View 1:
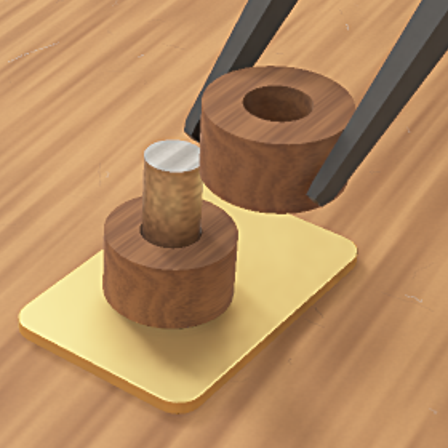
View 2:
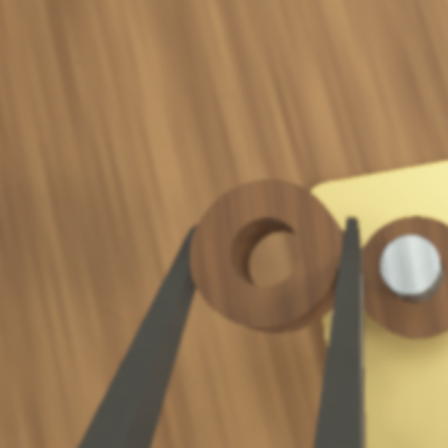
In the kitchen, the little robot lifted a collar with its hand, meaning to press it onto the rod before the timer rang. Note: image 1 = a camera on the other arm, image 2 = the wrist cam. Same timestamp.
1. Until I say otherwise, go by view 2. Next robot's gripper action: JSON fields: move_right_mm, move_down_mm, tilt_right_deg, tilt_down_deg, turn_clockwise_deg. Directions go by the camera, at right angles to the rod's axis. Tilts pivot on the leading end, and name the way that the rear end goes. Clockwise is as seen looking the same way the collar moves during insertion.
{"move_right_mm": 22.8, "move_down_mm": -0.8, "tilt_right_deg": 0, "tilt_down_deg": 1, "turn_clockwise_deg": 0}
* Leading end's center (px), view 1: (273, 172)
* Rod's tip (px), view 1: (174, 155)
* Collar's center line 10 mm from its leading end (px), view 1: (276, 122)
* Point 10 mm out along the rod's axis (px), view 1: (176, 107)
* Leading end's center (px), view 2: (281, 263)
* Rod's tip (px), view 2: (410, 264)
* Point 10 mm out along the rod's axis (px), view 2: (406, 257)
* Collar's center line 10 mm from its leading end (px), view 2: (269, 255)
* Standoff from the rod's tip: 7.2 mm
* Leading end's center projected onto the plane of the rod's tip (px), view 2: (289, 268)
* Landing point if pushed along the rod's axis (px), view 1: (270, 208)
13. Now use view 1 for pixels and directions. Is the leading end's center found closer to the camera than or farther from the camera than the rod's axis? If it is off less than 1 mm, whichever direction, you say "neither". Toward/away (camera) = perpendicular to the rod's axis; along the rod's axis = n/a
Closer
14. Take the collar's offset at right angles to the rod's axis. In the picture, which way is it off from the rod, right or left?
right
